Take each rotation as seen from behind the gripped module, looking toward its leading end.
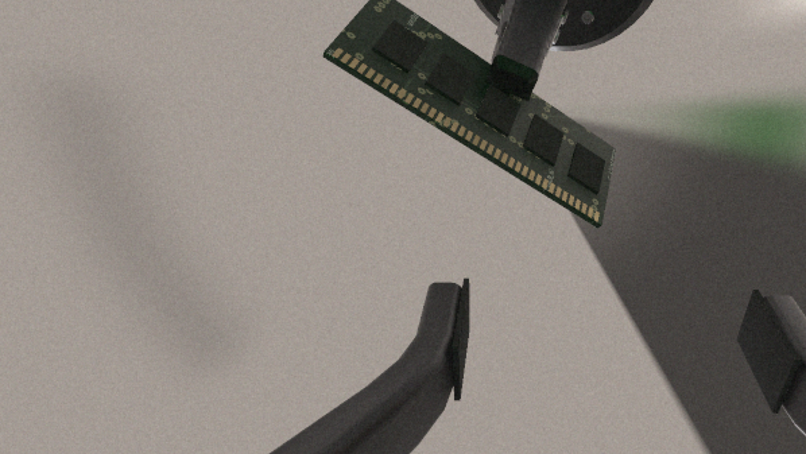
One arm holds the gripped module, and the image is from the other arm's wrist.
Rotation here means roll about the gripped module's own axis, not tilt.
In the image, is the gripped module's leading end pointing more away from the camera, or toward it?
Toward
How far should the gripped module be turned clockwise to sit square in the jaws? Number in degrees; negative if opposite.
9
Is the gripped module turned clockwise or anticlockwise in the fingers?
Anticlockwise
